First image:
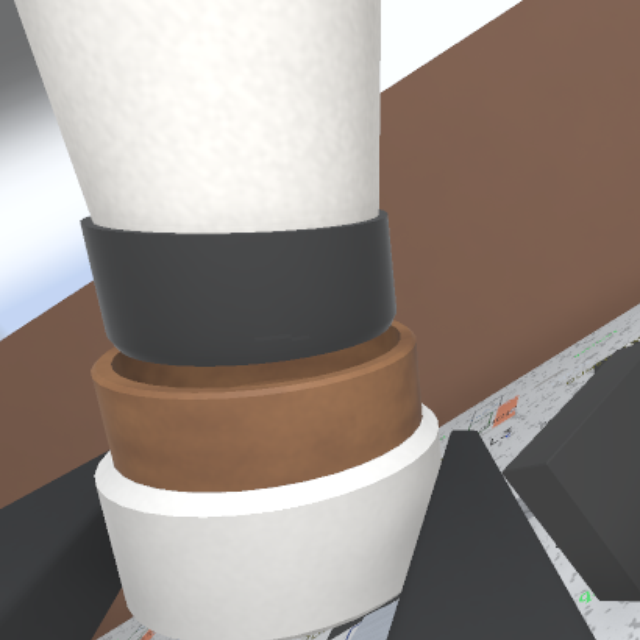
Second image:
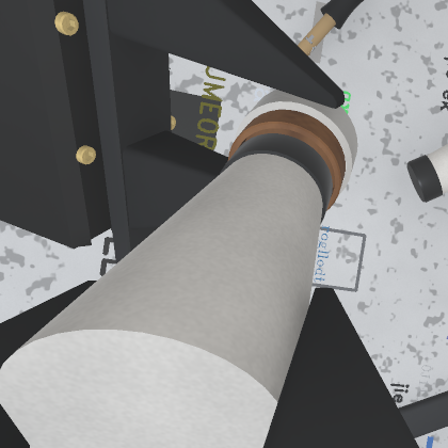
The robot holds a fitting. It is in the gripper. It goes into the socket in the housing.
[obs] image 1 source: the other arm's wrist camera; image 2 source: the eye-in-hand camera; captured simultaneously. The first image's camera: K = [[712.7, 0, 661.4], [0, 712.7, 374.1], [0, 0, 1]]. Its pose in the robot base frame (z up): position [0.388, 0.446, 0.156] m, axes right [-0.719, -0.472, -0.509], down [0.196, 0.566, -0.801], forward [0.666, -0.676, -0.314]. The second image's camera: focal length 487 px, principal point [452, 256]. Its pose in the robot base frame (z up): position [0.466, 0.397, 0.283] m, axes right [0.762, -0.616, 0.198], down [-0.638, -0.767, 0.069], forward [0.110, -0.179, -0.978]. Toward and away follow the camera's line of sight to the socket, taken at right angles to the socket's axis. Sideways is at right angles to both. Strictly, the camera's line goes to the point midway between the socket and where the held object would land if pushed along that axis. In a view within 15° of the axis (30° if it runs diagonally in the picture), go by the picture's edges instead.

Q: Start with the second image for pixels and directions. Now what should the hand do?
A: It's lined up and straight, so guide it straight in.
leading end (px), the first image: [264, 328]
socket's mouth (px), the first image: [267, 344]
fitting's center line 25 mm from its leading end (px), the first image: [220, 41]
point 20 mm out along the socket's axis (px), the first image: [232, 124]
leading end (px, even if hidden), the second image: [283, 178]
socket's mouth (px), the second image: [285, 175]
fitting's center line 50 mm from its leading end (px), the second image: [208, 319]
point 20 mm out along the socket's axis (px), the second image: [262, 217]
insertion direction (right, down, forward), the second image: [-0.04, -0.58, 0.81]
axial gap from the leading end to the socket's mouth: 1.6 mm
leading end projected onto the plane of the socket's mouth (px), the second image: [285, 175]
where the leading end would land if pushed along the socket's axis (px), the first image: [267, 344]
